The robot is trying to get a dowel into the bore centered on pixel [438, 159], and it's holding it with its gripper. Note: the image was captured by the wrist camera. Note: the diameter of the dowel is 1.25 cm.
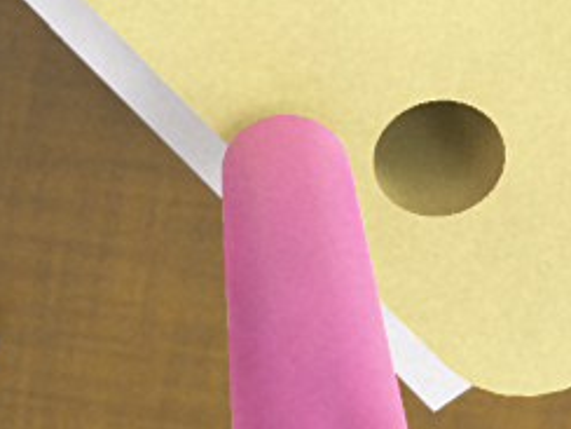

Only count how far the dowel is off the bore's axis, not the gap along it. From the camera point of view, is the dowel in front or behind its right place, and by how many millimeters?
In front, 5.3 mm

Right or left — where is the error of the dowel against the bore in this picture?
Left

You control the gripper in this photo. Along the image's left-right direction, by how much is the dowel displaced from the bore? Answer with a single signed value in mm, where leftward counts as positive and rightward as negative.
+14.7 mm

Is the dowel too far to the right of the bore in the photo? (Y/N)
N

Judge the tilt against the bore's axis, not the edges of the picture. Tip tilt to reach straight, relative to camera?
3° toward the camera.

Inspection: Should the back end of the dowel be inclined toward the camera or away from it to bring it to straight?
The back end should be inclined 3° away from the camera.
